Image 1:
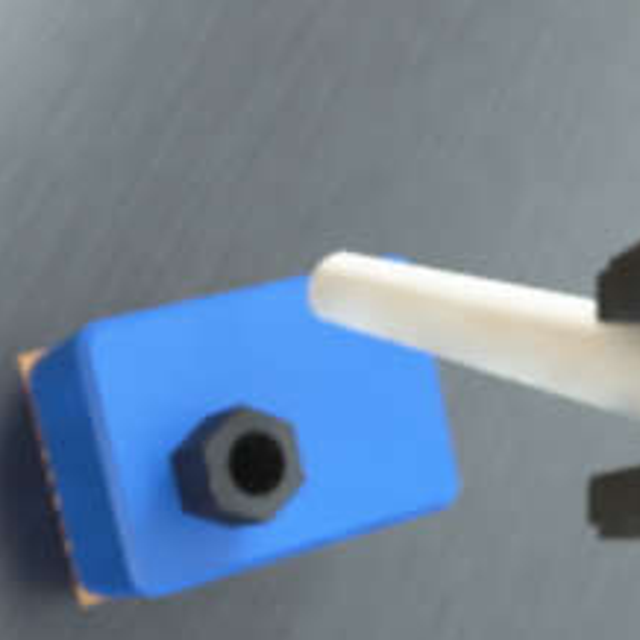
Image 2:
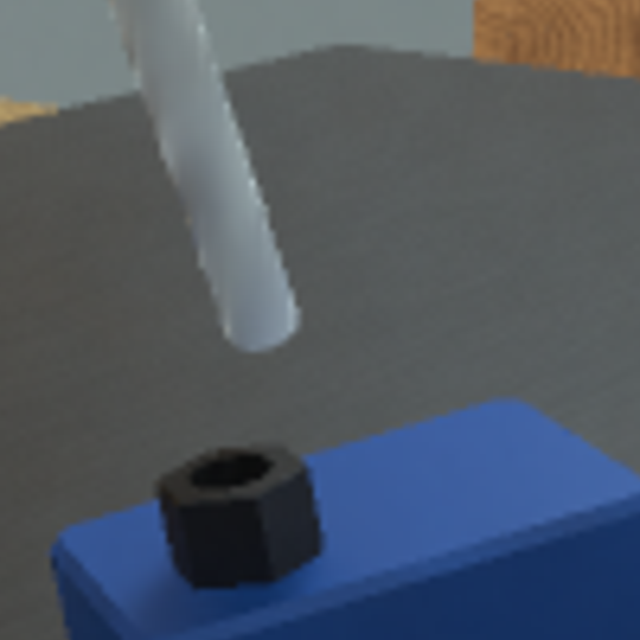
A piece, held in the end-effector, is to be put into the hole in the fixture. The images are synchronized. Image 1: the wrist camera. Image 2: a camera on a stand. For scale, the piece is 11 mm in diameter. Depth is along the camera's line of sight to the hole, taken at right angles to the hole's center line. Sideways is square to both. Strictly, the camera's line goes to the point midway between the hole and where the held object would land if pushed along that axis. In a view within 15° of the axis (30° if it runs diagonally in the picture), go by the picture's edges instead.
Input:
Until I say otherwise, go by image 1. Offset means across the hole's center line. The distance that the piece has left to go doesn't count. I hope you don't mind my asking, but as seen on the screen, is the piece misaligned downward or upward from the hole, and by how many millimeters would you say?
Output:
Upward, 24.7 mm
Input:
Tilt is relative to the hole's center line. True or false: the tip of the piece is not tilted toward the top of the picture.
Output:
False
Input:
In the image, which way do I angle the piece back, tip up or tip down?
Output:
Tip down
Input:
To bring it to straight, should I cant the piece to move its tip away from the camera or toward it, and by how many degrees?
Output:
Tip toward the camera, 14°
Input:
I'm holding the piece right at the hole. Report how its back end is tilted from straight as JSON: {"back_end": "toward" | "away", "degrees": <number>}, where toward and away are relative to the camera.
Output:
{"back_end": "toward", "degrees": 14}
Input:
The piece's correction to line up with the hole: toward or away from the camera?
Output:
Toward
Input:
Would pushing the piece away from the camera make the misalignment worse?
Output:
Yes
